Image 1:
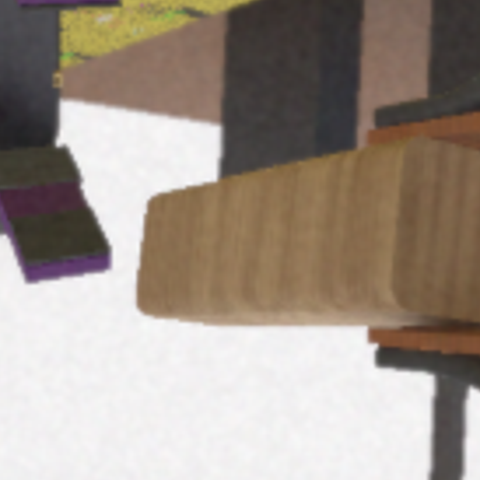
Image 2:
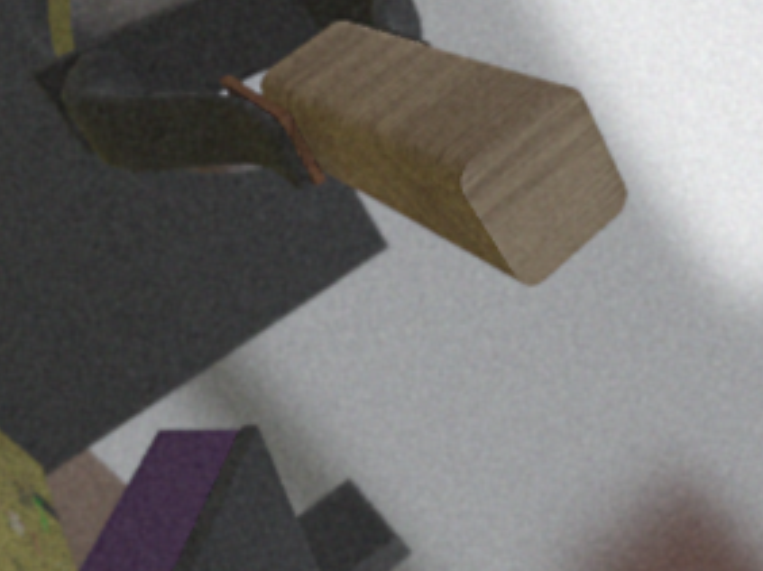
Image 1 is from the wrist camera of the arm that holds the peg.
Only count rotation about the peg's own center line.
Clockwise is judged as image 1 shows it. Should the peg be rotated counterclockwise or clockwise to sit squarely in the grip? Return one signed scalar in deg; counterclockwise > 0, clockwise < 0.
9
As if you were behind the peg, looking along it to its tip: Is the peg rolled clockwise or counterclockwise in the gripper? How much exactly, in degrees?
9° clockwise
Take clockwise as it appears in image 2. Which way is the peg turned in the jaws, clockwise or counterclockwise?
counterclockwise
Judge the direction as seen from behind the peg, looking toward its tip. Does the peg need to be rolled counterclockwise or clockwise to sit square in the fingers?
counterclockwise
